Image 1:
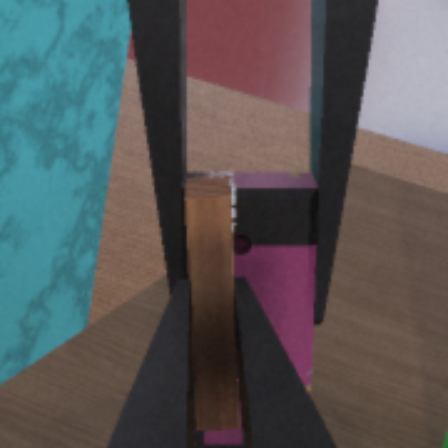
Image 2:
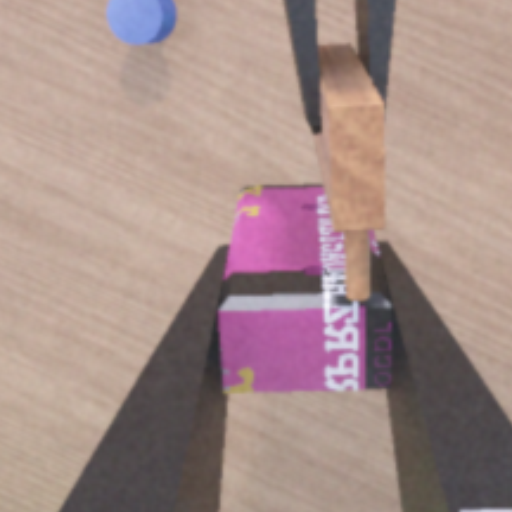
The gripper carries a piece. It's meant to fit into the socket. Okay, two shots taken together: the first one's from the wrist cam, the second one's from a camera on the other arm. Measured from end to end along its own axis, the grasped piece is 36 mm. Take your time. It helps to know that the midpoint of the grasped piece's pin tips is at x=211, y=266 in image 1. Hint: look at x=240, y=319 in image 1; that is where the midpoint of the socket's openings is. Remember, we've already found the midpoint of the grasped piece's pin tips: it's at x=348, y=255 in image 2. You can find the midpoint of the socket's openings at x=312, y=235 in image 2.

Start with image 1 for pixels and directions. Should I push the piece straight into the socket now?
No. Roll the piece 2.4 degrees clockwise, as seen from its tail end. Shift the piece 6.4 mm to the right and 13.1 mm away from the viewer. Then slide it straight in.

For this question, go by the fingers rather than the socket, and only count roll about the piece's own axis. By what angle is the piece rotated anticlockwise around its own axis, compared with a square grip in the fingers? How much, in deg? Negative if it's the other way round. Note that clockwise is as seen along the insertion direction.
-0.1

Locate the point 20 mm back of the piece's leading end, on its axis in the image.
x=212, y=293

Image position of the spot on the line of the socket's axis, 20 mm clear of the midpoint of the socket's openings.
x=241, y=354

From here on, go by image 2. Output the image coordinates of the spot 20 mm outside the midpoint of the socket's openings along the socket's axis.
x=310, y=140

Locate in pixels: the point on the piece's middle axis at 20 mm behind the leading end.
x=344, y=155

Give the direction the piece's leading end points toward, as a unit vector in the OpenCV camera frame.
[0.05, 0.92, 0.39]

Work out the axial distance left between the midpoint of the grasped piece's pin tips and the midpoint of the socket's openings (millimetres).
0.8

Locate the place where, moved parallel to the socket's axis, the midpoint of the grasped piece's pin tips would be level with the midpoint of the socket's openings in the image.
x=348, y=259

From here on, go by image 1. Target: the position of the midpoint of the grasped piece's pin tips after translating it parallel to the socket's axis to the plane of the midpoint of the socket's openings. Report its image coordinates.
x=211, y=265

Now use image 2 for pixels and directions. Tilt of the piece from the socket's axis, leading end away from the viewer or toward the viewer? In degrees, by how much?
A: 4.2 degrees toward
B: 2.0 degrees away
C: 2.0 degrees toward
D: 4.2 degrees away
B
